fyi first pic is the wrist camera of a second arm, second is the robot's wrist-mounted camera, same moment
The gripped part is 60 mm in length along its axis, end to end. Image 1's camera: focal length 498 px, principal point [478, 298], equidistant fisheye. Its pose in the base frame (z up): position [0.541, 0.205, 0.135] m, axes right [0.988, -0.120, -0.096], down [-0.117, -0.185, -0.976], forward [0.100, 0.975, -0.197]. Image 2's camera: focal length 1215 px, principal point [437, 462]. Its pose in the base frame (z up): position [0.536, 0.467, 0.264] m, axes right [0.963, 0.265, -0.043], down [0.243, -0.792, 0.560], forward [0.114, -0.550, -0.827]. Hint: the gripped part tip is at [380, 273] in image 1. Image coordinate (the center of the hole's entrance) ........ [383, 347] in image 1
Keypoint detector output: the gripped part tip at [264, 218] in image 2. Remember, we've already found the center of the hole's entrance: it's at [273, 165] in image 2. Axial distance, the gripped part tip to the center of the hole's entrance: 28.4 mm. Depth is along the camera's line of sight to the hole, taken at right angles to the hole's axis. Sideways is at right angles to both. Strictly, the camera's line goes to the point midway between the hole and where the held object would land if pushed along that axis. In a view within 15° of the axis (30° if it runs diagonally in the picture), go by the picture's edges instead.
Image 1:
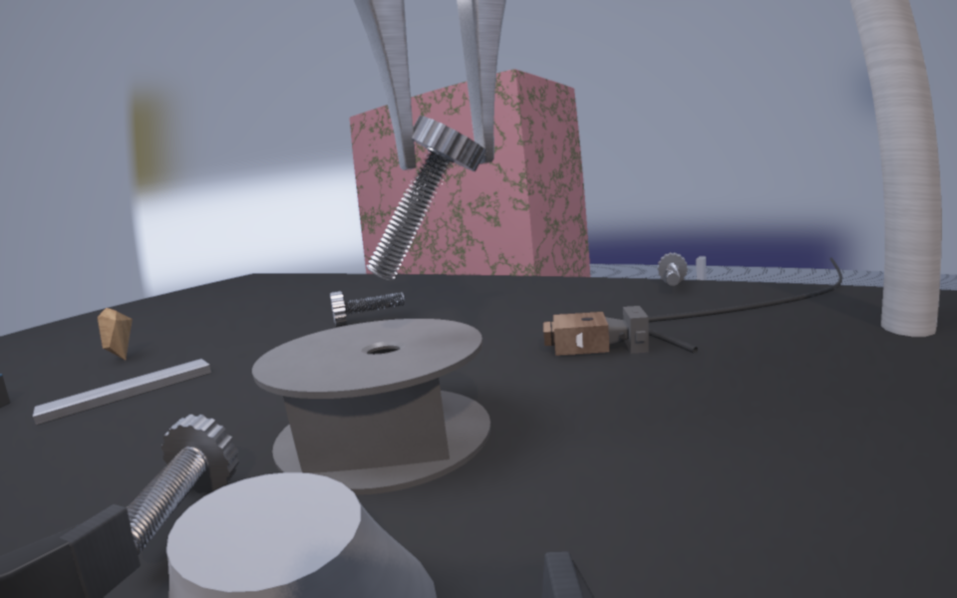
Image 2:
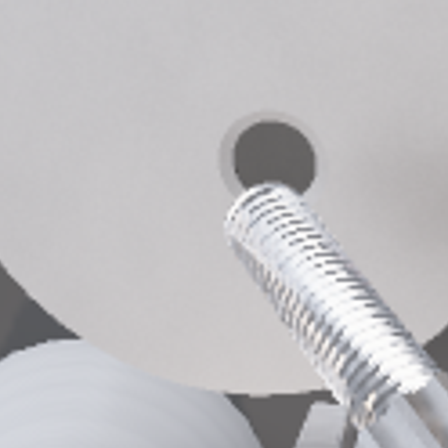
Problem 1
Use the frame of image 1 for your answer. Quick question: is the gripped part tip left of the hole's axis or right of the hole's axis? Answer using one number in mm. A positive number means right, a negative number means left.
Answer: 3

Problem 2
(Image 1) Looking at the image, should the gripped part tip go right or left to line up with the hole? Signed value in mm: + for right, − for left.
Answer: -3

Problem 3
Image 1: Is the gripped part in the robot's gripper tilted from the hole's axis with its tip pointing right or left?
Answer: left

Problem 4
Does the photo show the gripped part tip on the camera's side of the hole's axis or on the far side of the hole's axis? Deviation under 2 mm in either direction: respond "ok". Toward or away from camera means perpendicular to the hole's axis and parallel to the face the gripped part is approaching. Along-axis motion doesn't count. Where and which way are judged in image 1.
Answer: far side

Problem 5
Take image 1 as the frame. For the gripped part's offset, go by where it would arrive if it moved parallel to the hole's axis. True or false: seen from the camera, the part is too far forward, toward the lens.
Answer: False

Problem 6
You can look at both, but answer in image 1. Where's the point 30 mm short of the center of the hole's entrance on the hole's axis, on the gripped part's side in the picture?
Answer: [372, 271]

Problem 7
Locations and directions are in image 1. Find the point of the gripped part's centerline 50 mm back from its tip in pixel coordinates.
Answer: [440, 157]

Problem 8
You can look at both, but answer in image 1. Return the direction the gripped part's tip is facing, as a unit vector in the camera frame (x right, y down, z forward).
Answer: [-0.47, 0.87, 0.17]

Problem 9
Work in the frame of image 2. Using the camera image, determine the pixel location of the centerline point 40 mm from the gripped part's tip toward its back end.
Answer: [400, 402]

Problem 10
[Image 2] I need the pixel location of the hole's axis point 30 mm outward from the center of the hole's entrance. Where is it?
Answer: [239, 244]

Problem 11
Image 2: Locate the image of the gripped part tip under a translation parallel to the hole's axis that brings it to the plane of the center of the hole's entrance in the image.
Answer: [293, 146]

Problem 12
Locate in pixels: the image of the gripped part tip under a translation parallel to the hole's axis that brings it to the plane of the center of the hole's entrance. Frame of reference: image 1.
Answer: [389, 344]

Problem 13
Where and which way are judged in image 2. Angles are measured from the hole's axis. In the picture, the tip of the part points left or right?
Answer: left

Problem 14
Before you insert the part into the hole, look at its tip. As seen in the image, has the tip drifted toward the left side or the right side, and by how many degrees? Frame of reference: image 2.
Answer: The left side, 34 degrees
